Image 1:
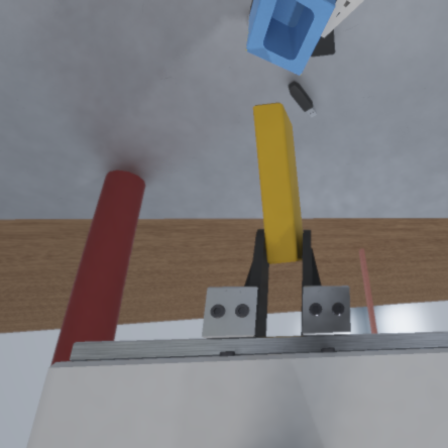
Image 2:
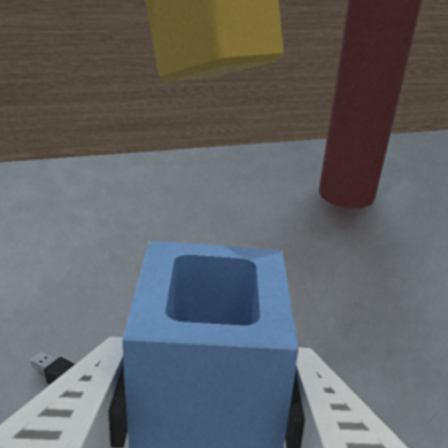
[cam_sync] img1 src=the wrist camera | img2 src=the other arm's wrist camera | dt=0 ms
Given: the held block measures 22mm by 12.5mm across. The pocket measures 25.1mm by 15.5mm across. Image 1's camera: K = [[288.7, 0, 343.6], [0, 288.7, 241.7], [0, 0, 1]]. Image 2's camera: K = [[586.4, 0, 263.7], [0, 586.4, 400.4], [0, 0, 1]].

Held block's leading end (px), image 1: (273, 115)
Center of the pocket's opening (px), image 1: (287, 30)
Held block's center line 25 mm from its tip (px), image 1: (279, 171)
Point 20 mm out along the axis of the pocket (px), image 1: (286, 65)
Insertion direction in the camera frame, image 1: [-0.04, -0.94, 0.33]
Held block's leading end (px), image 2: (219, 71)
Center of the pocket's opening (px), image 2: (214, 286)
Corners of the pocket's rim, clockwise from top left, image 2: (175, 253), (255, 259), (261, 326), (163, 320)
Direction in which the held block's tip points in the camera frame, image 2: [0.13, 0.89, 0.44]
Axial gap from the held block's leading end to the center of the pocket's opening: 31 mm
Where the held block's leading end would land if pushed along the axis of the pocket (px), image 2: (211, 245)
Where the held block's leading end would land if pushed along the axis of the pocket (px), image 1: (276, 64)
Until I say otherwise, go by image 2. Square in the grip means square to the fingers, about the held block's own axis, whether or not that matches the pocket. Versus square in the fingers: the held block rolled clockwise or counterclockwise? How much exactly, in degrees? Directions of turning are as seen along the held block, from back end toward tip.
Counterclockwise, 8 degrees
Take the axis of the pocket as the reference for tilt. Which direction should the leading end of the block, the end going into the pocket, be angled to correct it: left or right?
left
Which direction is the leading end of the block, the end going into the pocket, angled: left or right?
right
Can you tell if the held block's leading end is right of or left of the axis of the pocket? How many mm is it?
Left, 1 mm
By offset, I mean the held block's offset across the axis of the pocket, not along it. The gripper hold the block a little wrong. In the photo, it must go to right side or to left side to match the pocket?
Right side
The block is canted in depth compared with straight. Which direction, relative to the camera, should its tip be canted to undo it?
Away from the camera
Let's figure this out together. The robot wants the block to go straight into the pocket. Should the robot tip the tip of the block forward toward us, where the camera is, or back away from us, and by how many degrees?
Back away from us, 13 degrees.
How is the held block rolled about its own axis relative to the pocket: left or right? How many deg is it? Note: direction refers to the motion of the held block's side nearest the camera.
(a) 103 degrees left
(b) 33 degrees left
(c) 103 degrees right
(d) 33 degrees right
d
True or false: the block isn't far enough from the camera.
False
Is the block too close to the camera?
No.
